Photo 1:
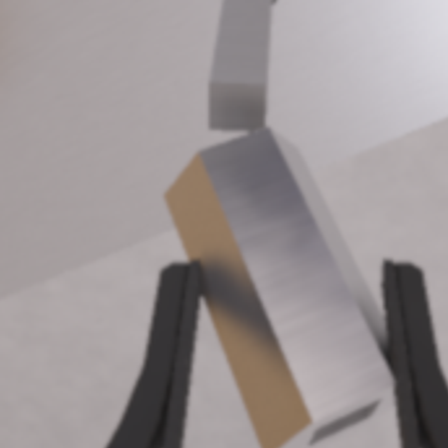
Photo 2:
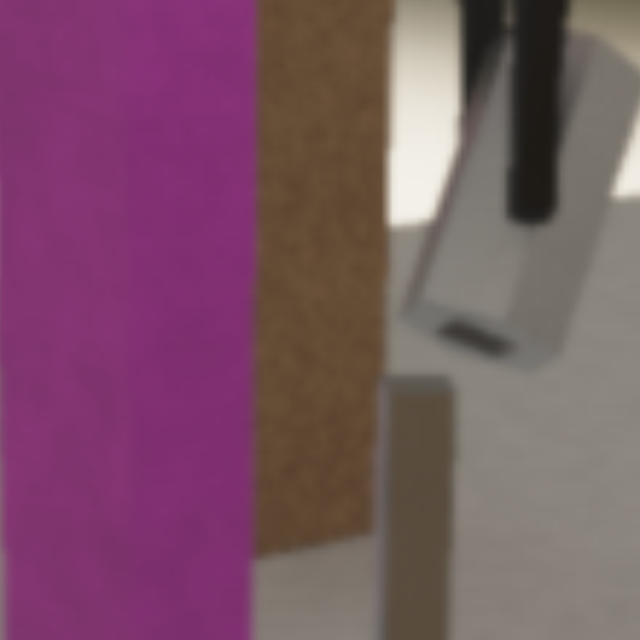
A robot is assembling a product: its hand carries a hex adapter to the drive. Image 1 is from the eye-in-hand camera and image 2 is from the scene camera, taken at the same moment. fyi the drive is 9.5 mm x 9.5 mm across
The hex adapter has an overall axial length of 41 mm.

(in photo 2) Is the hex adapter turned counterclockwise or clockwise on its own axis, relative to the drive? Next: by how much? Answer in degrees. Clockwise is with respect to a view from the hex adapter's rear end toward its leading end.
counterclockwise, 3°

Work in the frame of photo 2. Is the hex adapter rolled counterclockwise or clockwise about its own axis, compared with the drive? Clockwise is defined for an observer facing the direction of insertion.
counterclockwise

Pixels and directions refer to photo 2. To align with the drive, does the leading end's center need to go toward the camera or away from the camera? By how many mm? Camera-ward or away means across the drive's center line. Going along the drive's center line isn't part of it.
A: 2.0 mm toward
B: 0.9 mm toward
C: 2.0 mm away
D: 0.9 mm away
B

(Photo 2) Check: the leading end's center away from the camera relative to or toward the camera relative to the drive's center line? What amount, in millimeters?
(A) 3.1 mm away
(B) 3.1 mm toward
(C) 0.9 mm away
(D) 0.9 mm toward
C

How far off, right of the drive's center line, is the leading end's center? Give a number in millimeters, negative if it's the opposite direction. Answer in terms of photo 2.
7.7

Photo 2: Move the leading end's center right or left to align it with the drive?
left

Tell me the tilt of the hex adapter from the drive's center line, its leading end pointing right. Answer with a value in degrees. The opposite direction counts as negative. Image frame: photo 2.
-16

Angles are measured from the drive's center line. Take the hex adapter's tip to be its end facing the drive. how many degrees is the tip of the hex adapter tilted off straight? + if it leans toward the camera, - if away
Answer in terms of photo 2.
+30°

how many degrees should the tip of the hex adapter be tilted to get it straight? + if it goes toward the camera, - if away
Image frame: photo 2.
-30°
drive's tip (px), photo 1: (237, 107)
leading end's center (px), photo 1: (231, 169)
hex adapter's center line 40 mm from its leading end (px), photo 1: (341, 414)
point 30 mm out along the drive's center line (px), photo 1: (222, 240)
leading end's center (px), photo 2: (477, 339)
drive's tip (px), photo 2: (417, 383)
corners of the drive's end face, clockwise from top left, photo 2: (377, 374), (447, 374), (458, 392), (386, 393)
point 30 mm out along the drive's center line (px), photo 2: (423, 158)
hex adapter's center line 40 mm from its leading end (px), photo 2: (567, 68)
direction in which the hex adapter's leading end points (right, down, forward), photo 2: [-0.31, 0.94, -0.17]
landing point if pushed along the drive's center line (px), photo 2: (475, 383)
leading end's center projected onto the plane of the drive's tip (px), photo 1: (234, 146)

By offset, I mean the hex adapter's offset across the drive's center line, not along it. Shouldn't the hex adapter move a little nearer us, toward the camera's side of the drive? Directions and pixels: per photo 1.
Yes

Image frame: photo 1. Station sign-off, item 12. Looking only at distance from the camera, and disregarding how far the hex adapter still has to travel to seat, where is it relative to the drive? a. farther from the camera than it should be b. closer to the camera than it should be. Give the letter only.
a
